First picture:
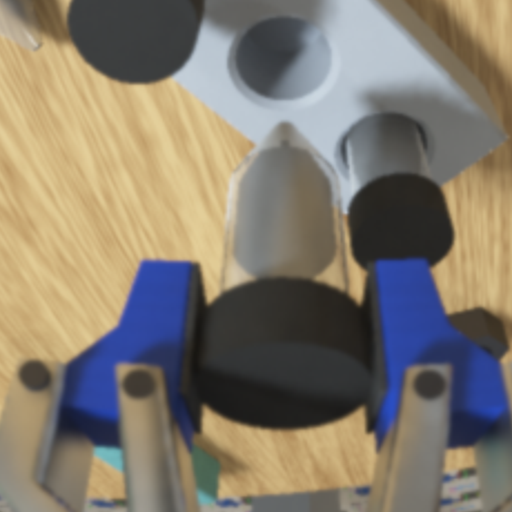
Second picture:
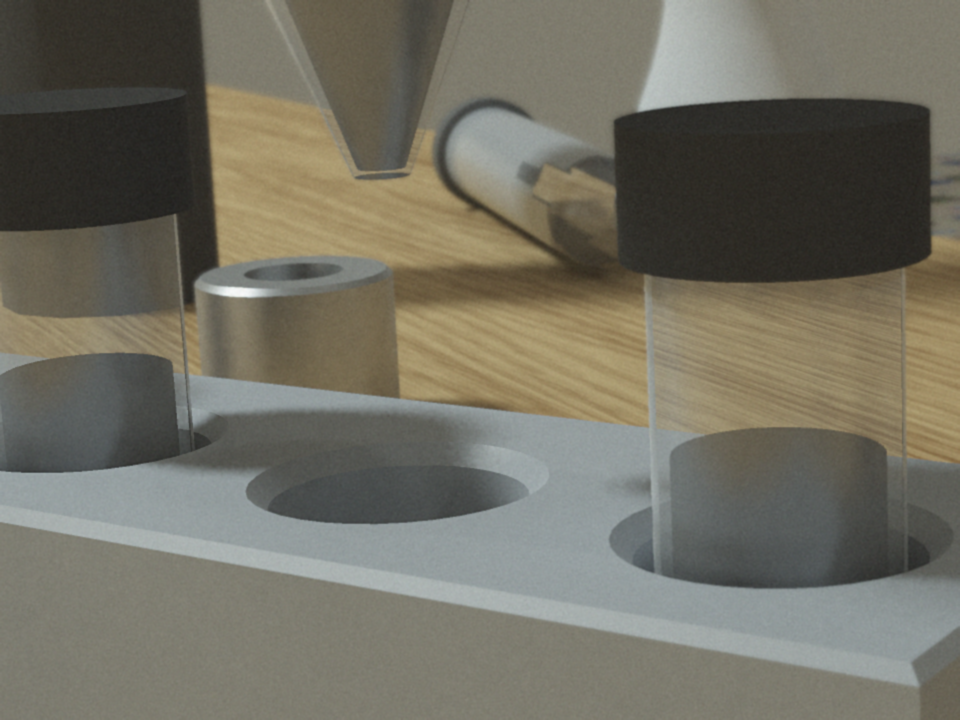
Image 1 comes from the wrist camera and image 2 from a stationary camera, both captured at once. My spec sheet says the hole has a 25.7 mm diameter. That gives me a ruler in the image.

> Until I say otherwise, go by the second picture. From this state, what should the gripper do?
It's lined up and straight, so guide it straight in.
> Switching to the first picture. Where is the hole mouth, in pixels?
(283, 64)
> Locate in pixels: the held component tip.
(284, 131)
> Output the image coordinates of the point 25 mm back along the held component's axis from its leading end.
(284, 207)
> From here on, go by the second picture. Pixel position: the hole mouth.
(397, 480)
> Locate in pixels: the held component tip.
(382, 176)
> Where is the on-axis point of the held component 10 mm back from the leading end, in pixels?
(375, 70)
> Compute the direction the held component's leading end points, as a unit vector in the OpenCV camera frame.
[0.05, 0.98, 0.21]
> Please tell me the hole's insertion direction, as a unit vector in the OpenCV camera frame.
[0.05, 0.98, 0.21]
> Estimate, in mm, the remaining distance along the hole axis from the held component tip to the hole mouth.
29.9 mm
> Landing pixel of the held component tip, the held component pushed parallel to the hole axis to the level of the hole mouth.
(400, 479)
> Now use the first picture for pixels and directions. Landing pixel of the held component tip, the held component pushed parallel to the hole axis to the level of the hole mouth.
(284, 63)
